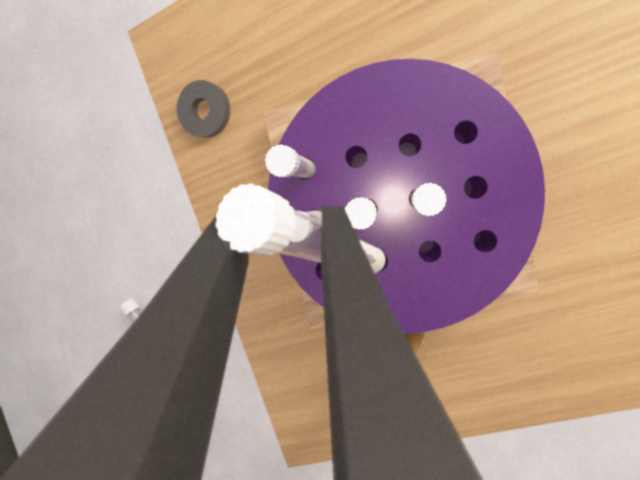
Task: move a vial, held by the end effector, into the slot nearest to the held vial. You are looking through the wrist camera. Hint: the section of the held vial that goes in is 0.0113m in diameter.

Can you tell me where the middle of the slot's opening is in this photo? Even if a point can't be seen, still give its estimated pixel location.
(377, 261)
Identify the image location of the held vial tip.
(372, 260)
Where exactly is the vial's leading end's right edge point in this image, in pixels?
(384, 260)
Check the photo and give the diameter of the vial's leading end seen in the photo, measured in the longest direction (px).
24 px
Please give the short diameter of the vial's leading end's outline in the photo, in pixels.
23 px
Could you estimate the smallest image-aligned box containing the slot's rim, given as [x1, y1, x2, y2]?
[365, 250, 388, 272]
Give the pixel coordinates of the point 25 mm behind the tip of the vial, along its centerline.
(356, 254)
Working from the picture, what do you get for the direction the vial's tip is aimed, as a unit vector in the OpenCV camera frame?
[0.35, 0.12, 0.93]
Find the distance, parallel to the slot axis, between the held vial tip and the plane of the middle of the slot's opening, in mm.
Can't tell exactly from nearly end-on: roughly 60 to 87 mm. A side view would help.
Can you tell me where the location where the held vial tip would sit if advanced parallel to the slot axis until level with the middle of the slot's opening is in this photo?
(376, 243)
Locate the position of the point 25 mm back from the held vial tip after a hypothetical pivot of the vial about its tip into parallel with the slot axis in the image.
(370, 269)
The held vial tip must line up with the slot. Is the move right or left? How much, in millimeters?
Right, 0.2 mm
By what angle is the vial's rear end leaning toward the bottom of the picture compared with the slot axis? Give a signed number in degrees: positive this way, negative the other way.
-12.5
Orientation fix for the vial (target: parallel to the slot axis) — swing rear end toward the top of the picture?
No
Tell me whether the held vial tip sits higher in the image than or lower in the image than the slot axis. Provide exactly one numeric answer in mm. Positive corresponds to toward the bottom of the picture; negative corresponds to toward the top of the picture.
-10.6
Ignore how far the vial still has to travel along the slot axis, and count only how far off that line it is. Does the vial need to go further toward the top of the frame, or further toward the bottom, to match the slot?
Further toward the bottom
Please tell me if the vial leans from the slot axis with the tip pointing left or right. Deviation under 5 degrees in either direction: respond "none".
Right
